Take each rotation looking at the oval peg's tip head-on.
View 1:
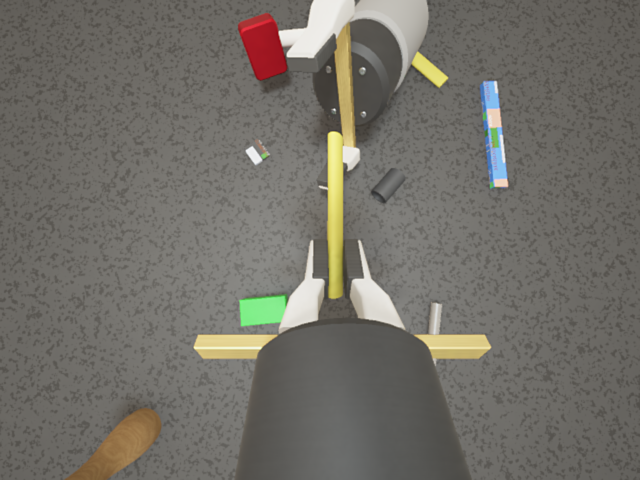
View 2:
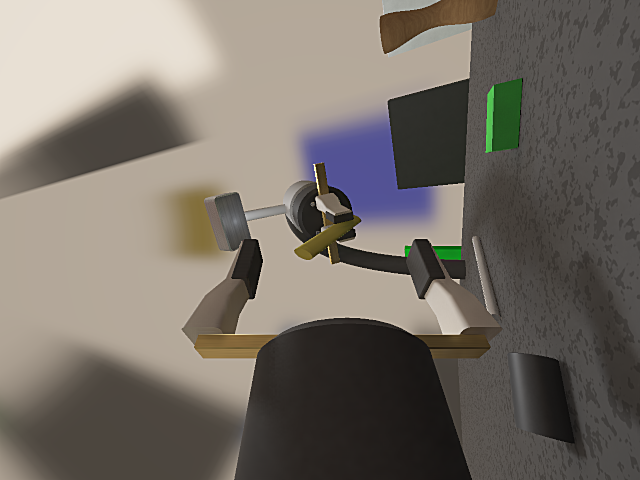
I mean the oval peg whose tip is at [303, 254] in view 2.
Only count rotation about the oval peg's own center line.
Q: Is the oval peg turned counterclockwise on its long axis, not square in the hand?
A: No
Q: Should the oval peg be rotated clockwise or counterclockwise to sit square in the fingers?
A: Counterclockwise
